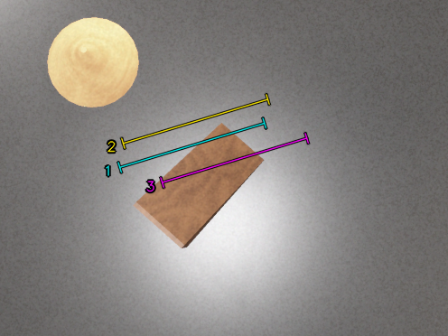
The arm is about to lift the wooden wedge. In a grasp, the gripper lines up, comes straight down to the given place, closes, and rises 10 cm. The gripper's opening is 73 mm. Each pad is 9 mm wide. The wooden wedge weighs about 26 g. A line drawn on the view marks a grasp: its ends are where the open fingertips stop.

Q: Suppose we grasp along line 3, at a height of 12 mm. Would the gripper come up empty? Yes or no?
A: Yes
